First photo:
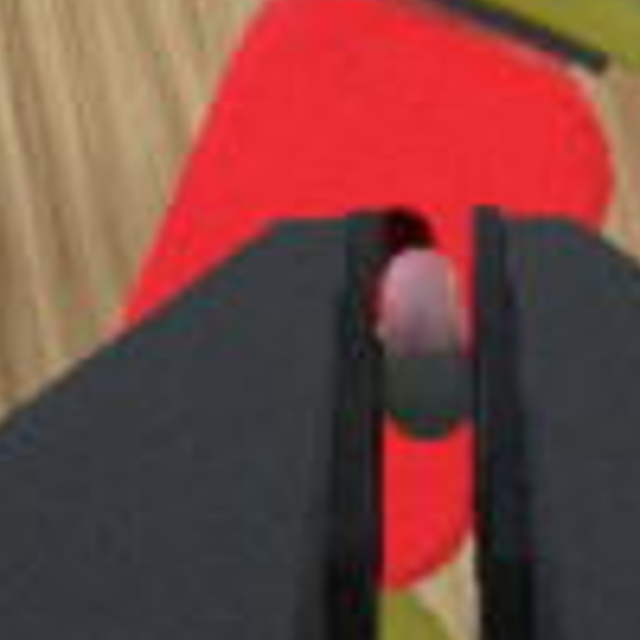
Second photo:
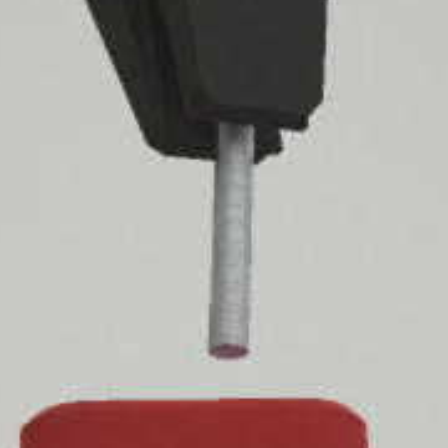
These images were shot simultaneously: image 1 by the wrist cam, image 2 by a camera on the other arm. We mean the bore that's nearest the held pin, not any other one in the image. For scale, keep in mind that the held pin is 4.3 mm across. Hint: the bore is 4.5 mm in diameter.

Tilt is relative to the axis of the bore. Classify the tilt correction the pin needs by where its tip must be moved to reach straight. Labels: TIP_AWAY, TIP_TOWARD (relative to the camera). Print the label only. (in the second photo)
TIP_AWAY

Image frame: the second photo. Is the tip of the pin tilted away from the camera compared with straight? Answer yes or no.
no

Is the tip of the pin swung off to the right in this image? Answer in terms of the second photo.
No.

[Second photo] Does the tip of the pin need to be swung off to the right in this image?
Yes.

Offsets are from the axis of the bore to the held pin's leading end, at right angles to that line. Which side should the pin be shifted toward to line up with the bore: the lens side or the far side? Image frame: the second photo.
the far side
